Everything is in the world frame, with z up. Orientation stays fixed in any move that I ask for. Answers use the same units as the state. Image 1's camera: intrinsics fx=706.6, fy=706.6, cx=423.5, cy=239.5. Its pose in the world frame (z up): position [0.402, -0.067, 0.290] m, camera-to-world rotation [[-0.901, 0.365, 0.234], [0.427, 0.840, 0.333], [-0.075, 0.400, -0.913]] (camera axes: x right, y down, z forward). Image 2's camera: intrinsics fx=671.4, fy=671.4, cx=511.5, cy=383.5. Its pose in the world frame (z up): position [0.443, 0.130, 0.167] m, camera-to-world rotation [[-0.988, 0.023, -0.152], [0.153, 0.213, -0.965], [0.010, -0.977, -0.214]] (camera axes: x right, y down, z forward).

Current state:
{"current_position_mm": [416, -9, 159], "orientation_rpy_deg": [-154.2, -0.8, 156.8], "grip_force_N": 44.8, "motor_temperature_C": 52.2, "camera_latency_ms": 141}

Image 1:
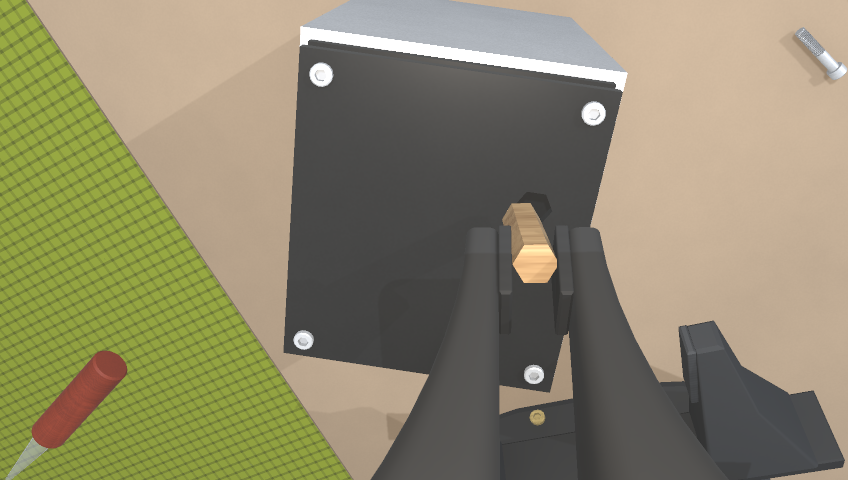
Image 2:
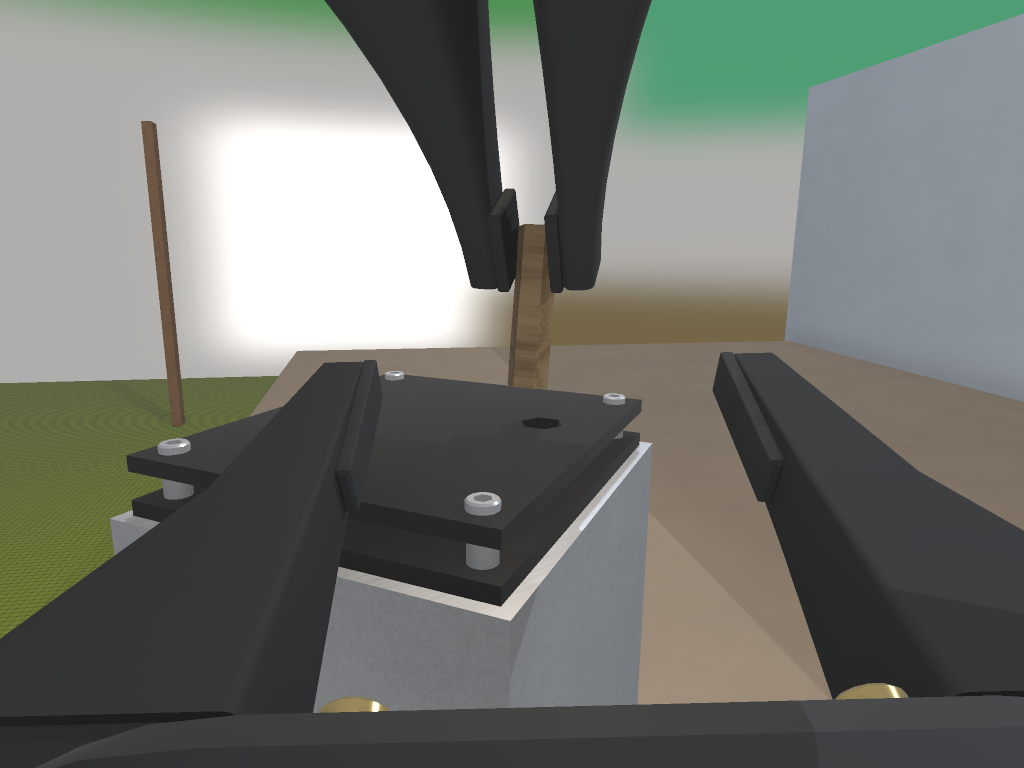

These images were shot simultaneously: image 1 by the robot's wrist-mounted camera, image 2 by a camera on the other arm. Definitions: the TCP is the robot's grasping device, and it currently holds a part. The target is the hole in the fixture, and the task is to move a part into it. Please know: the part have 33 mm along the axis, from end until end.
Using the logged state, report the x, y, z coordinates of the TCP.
[416, -9, 159]
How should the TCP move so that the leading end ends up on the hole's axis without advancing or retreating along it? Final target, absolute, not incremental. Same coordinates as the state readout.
[413, -7, 159]
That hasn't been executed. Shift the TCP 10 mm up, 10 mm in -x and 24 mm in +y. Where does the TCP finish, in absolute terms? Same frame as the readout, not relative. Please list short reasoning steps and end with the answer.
Now at [416, -9, 159]
Move by [-10, 24, 10]
x: 416 - 10 = 406
y: -9 + 24 = 15
z: 159 + 10 = 169
So: [406, 15, 169]
